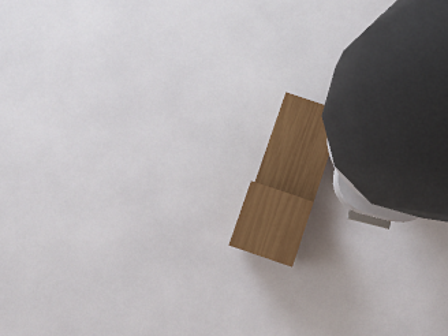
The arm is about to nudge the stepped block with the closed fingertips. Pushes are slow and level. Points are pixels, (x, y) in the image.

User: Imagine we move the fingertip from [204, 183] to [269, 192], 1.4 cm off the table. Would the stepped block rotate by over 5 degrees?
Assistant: No.
